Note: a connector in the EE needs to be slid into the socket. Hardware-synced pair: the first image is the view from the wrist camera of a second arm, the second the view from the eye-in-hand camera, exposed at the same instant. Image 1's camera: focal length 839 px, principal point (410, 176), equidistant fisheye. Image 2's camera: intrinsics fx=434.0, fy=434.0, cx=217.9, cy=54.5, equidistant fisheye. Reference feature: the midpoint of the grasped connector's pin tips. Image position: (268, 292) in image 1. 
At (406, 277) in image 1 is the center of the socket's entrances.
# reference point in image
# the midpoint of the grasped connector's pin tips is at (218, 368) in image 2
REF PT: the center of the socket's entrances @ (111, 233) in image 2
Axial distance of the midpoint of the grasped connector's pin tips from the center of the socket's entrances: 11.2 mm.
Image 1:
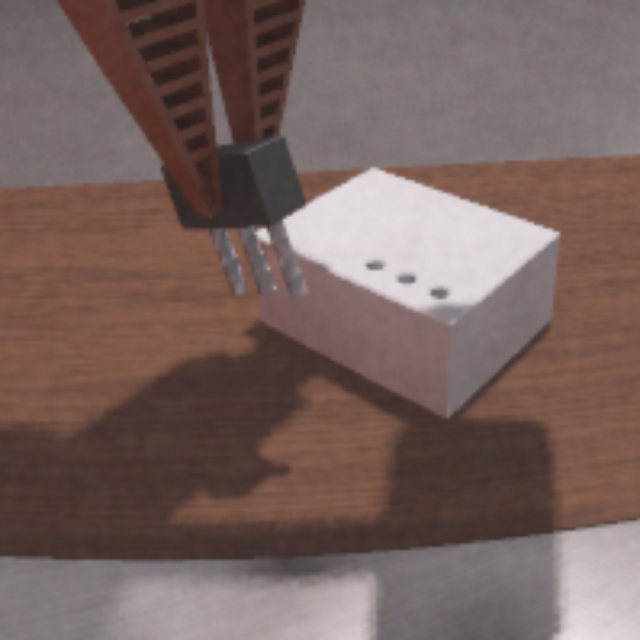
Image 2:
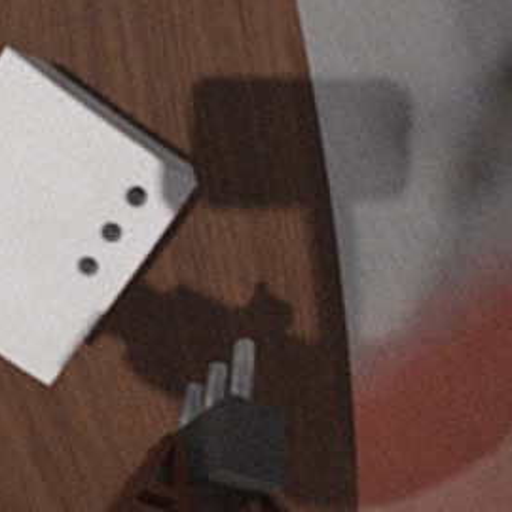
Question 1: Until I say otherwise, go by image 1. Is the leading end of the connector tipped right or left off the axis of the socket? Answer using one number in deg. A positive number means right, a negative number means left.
15
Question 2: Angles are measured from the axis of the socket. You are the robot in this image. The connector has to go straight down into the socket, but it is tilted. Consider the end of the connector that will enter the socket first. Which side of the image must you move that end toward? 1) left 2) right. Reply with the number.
1
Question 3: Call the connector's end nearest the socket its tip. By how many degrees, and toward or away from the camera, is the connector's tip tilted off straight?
14 degrees, toward the camera.
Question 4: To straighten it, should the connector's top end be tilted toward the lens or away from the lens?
Toward the lens, 14 degrees.
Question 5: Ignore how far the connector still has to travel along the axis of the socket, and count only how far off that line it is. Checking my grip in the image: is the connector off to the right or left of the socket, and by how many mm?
Left, 38.7 mm
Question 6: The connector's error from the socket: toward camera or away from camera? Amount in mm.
Toward camera, 20.5 mm.
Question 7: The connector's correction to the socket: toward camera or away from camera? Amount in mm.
Away from camera, 20.5 mm.
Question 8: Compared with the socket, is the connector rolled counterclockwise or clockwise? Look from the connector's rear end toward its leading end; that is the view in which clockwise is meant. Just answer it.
counterclockwise
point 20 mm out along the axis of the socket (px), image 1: (406, 218)
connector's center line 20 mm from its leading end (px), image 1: (243, 223)
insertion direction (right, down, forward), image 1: [0.00, 0.89, 0.45]
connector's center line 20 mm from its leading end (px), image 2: (209, 430)
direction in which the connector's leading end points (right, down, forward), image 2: [0.10, -0.17, 0.98]
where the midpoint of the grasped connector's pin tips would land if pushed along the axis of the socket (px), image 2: (214, 347)
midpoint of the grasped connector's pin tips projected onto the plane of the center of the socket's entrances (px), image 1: (272, 326)
